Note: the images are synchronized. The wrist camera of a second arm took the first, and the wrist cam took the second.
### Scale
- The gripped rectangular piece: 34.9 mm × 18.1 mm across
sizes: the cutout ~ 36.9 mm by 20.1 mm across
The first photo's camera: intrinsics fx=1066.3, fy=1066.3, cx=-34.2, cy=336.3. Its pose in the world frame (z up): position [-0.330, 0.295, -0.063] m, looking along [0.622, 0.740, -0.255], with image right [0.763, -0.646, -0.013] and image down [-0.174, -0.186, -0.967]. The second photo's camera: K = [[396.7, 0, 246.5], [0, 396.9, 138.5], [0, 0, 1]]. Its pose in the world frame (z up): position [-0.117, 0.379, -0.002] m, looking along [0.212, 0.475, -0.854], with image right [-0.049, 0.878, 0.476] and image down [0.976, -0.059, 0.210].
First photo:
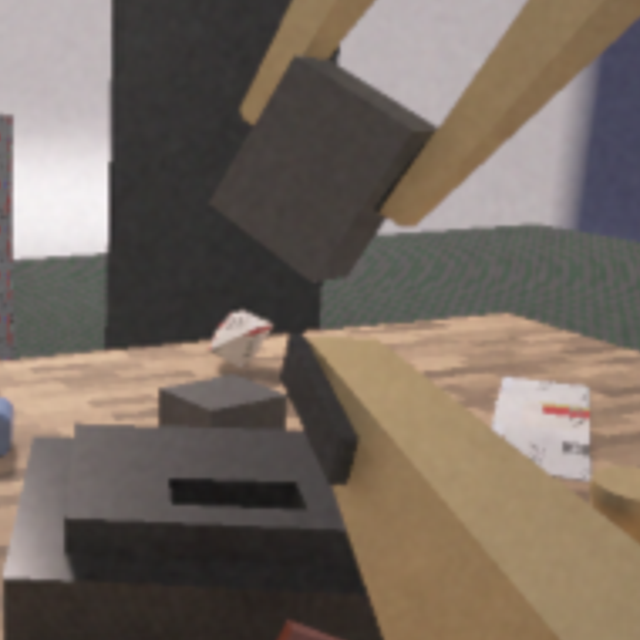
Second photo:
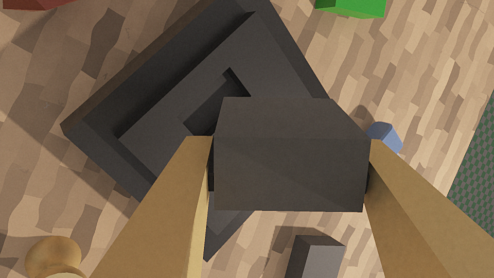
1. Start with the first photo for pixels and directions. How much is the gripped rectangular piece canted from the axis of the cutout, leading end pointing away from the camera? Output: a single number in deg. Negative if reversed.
11
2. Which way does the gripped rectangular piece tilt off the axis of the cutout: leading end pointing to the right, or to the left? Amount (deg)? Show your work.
Leading end at (277, 239)
30 mm back along its center line: (341, 137)
If it were straight, that would be at (284, 120)
The difference has a component of 57.0 px to the right
At about 4.27 px/mm, that's 57.0 / 4.27 = 13.3 mm
Its back end leans asin(13.3 / 30) = 26° that way, so its leading end points to the left
Answer: 26° left
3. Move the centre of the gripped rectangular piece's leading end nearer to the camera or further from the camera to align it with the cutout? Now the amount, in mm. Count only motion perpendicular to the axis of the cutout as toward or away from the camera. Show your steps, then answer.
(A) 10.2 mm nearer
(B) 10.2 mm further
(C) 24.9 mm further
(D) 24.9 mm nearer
The first photo: leading end at (277, 239), cutout at (235, 493)
The second photo: leading end at (276, 124), cutout at (215, 106)
Let g be the gap along the axis, d the offset away from the first photo's camera, and s the offset to the right in the first photo
s ≈ 7.1 mm
In the first photo it looks 65.1 mm out along the axis: 0.92 g + 0.38 d = 65.1
In the second photo it looks -0.6 mm across the axis (down is positive): 0.61 d + 0.79 s = -0.6
Solving: g = 75.0 mm, d = -10.2 mm
Answer: B
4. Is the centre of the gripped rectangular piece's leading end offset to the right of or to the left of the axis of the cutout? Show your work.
Leading end at (277, 239), cutout at (235, 493)
Gap along the axis ≈ 74.8 mm
Pushed straight in, it lands at (260, 510)
Its miss has a component of 26.3 px to the right
Scale that way ≈ 3.71 px/mm
Offset = 26.3 / 3.71 = 7.1 mm
Answer: right
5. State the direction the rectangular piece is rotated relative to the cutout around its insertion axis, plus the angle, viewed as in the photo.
clockwise, 39°
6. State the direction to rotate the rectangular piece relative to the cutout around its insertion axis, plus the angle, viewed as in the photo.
counterclockwise, 39°
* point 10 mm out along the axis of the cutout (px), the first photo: (237, 460)
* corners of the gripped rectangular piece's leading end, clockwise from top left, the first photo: (209, 203), (246, 201), (347, 277), (312, 282)
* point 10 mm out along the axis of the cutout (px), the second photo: (224, 108)
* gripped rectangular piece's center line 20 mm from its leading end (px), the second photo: (282, 144)
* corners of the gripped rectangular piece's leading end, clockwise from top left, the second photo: (223, 96), (332, 98), (327, 151), (223, 149)
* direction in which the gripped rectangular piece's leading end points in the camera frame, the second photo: [0.00, -0.31, 0.95]
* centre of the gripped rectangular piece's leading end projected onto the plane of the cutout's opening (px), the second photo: (194, 97)
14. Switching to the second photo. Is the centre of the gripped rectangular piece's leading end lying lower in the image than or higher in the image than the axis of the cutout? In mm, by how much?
0.7 mm higher
